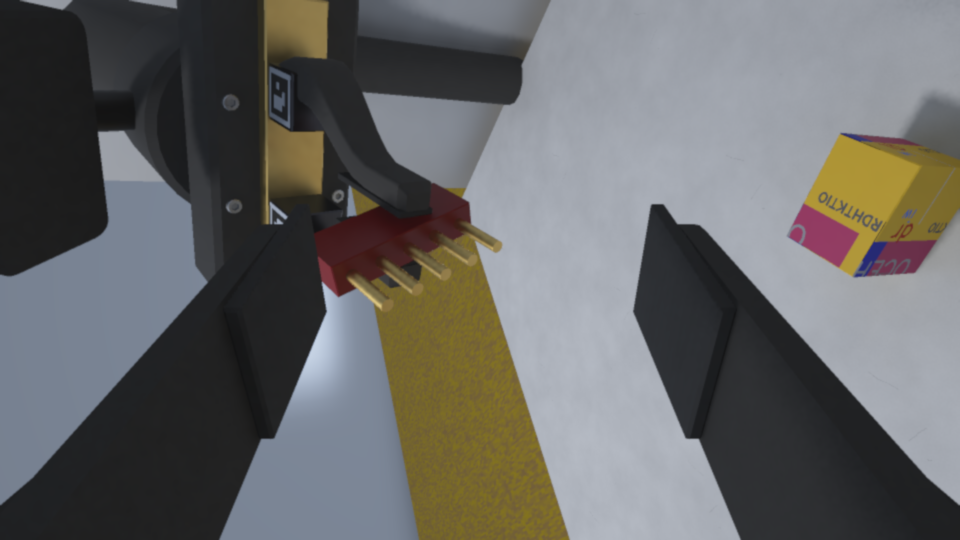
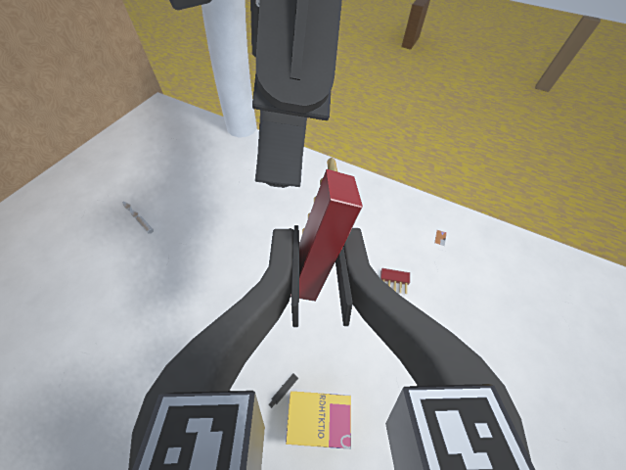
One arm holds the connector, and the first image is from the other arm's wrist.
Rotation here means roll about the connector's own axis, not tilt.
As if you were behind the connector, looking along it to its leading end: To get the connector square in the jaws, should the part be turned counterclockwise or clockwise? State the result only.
Counterclockwise
